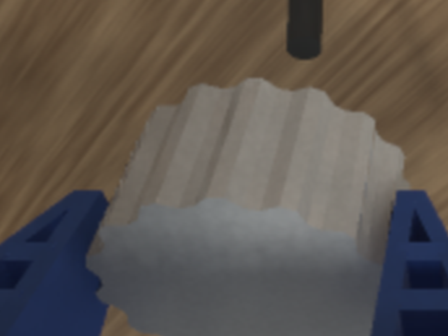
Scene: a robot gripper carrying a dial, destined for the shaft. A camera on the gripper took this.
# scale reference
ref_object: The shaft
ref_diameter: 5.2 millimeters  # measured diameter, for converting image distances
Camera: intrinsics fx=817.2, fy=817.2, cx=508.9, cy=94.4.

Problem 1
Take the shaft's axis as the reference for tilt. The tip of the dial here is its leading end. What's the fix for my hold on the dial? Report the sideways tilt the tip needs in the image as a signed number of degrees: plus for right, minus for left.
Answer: -9°

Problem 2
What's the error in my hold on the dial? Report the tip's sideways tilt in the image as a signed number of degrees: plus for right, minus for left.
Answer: 9°

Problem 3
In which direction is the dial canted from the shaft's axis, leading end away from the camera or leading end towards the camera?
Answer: away

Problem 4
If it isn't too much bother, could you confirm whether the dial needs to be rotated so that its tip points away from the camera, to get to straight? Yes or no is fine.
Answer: No

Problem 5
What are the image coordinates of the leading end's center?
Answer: (277, 175)

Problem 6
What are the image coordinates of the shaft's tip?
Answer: (304, 48)

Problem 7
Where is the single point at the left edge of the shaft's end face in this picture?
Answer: (285, 47)

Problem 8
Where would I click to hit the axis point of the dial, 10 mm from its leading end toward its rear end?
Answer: (260, 239)

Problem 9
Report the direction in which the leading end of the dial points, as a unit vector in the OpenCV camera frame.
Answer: [0.00, -0.70, 0.72]

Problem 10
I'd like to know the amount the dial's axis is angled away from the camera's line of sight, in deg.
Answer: 52

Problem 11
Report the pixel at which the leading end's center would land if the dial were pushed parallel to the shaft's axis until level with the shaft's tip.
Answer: (283, 49)
